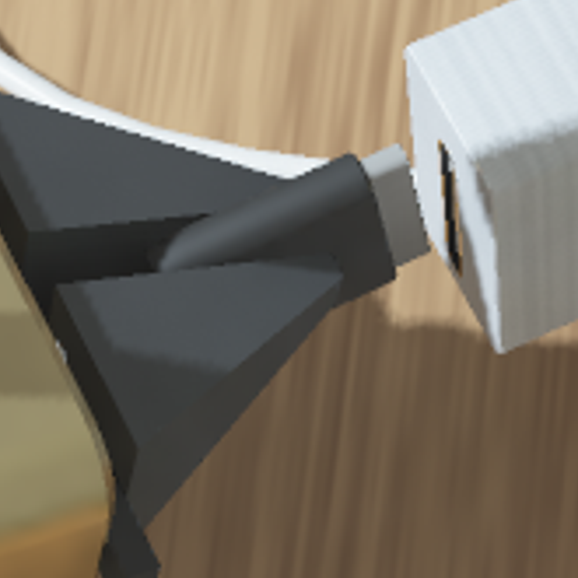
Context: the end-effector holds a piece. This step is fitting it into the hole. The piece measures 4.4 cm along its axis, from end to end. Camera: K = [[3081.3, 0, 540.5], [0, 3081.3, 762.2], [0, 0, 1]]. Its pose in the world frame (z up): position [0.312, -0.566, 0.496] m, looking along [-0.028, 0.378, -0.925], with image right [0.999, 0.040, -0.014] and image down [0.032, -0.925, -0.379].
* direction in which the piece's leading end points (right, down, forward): [0.90, -0.42, 0.05]
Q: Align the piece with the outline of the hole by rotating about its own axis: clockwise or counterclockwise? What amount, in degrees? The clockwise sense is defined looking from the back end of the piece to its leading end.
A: 4° counterclockwise
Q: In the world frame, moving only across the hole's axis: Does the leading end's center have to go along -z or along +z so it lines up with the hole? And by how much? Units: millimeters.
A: 3.6 mm -z
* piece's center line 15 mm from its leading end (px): [333, 236]
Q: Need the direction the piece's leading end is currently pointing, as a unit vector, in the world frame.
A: [0.89, 0.45, 0.10]
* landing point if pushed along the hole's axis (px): [443, 186]
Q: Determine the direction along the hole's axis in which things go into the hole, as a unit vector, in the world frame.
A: [0.88, 0.48, 0.00]
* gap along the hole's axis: 5.0 mm
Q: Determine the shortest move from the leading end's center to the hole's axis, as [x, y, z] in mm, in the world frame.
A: [1.2, -2.2, -3.6]
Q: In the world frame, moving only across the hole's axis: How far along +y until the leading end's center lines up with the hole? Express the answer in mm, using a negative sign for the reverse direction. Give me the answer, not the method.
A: -2.2
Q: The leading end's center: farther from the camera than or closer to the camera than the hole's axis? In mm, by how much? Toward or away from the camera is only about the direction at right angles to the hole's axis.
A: Unclear from this view: probably between 8.0 mm closer and 4.0 mm farther. A closer look or another angle would help.
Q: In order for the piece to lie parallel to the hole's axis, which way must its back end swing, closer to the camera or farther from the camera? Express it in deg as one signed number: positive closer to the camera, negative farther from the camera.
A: +6
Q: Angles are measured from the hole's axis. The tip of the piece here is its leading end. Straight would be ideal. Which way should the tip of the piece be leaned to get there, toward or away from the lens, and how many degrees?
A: Away from the lens, 6°
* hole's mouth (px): [450, 210]
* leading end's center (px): [415, 198]
